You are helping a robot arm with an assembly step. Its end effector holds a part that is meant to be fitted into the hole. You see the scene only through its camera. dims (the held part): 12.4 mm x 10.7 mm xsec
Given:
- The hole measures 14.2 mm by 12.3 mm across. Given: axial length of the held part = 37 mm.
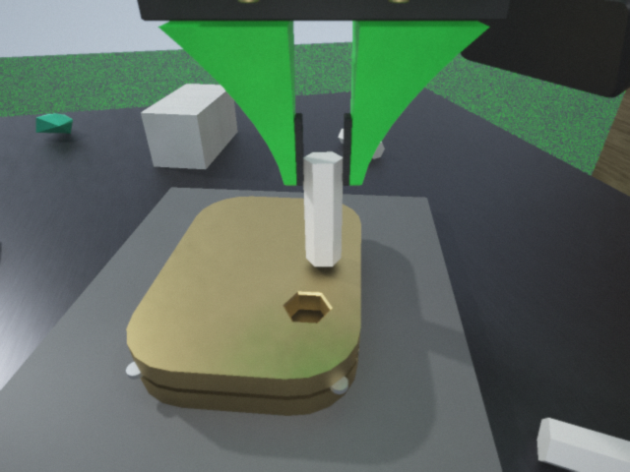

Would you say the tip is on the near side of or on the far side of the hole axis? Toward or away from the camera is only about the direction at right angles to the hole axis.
far side
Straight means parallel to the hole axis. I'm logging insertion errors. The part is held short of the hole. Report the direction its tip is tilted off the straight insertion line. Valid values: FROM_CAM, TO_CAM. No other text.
TO_CAM
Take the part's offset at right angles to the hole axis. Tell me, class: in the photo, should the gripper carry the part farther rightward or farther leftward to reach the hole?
It should carry it farther leftward.
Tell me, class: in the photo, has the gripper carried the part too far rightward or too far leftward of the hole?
It has carried it too far rightward.
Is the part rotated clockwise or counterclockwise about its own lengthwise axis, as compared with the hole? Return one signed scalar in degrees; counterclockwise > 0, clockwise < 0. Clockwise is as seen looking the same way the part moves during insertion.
5
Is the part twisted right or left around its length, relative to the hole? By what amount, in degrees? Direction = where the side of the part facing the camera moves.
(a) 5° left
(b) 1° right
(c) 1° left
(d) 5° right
d
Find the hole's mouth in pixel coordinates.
(307, 306)
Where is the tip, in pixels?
(323, 257)
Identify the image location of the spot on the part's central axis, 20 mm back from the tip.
(323, 206)
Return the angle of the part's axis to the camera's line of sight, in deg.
57°
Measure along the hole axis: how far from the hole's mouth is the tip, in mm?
2.2 mm
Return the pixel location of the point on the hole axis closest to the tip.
(307, 301)
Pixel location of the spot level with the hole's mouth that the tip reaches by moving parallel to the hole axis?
(323, 262)
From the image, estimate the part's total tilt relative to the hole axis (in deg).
4°
